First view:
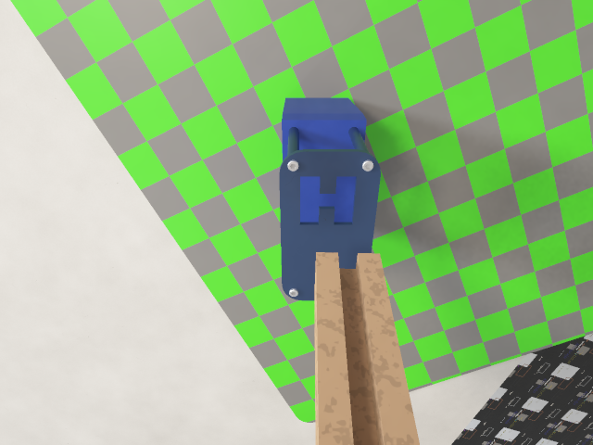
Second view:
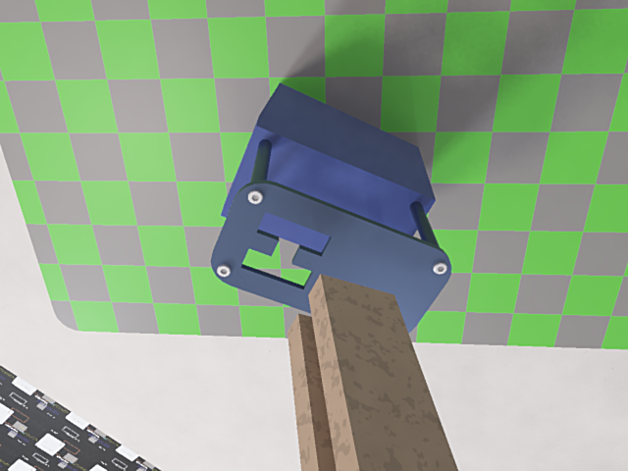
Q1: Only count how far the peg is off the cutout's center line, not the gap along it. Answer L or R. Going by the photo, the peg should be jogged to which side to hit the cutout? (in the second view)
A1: L
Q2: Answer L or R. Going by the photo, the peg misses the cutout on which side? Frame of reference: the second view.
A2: R
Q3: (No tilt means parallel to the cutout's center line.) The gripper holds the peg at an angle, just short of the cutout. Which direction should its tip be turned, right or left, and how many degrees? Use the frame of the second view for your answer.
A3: Right, 6 degrees
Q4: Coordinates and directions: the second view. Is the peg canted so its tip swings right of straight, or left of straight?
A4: Left
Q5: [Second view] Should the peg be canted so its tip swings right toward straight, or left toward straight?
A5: Right
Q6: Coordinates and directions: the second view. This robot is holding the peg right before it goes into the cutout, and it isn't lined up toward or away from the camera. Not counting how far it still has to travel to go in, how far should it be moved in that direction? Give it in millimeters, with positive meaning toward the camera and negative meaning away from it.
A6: +1 mm
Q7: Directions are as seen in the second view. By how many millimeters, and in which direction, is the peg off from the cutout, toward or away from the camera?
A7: 1 mm away from the camera
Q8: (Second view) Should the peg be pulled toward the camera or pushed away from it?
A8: pulled
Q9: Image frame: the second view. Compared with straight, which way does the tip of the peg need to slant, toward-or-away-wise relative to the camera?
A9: Away from the camera
